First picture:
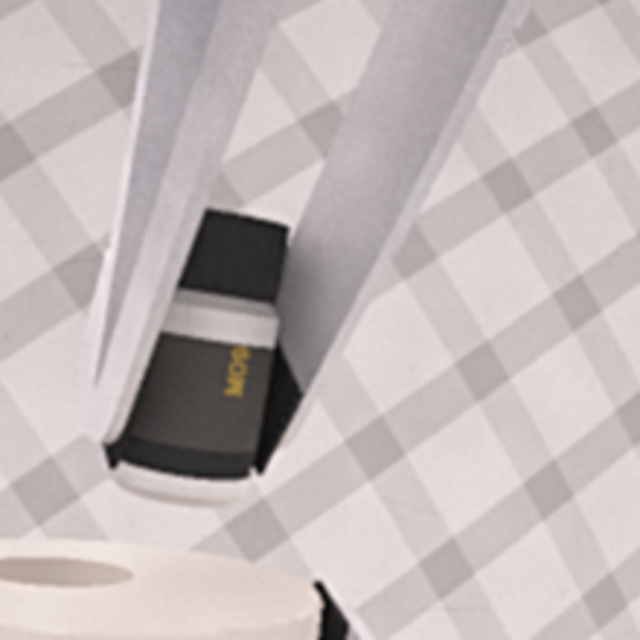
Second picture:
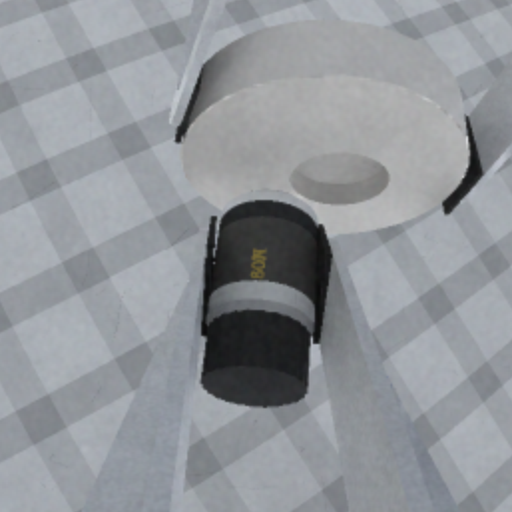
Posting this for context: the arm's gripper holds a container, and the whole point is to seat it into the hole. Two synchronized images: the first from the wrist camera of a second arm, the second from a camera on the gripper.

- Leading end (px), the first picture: [174, 490]
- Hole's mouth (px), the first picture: [54, 570]
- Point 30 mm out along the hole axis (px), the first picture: [65, 377]
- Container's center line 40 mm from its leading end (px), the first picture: [216, 234]
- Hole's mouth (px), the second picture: [339, 180]
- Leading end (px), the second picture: [270, 214]
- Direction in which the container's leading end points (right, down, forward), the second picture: [0.08, -0.79, 0.61]
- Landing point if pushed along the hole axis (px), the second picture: [272, 165]
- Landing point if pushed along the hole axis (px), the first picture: [168, 575]
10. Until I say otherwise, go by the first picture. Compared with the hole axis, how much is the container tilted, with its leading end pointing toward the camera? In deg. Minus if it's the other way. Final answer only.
-7
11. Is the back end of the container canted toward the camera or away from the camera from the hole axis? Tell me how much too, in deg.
Toward, 7 degrees
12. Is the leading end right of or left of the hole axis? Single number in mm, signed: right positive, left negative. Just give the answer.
17.8
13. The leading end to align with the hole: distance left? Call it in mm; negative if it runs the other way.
17.8
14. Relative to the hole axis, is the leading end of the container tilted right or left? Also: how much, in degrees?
Left, 5 degrees
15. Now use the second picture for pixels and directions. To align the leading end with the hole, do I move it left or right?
Right
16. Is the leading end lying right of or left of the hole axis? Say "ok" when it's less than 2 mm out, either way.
Left
